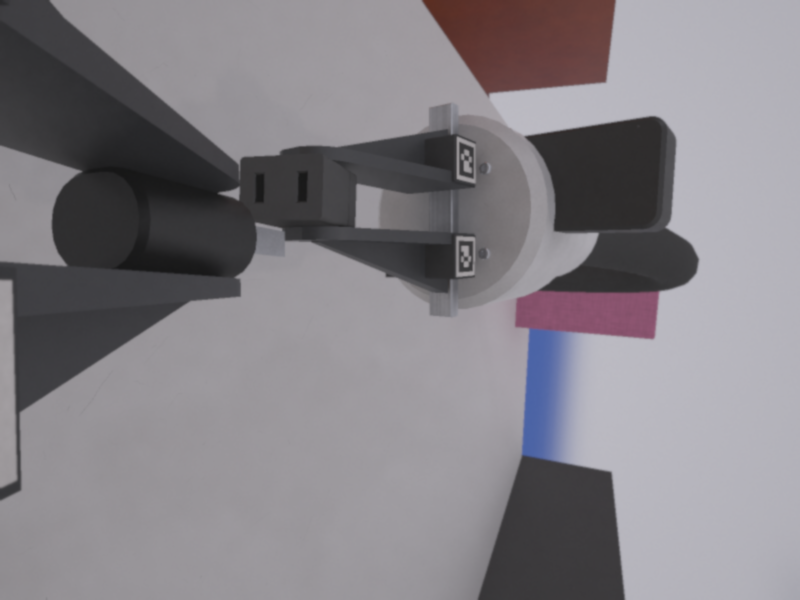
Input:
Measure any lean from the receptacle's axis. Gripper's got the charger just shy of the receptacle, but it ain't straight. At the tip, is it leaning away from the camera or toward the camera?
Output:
Toward

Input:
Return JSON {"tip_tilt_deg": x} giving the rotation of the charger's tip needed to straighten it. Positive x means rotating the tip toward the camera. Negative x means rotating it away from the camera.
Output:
{"tip_tilt_deg": -4.4}

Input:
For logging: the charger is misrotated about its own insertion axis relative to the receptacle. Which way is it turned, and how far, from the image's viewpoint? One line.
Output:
counterclockwise 2.7 degrees

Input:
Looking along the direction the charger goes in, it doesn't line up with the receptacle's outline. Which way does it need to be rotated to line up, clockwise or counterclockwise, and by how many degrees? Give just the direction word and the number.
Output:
clockwise 2.7

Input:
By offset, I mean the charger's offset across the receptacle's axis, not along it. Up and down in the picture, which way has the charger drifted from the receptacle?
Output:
Down

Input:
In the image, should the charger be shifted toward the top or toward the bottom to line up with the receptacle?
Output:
Toward the top

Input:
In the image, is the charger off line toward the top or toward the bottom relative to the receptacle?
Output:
Toward the bottom
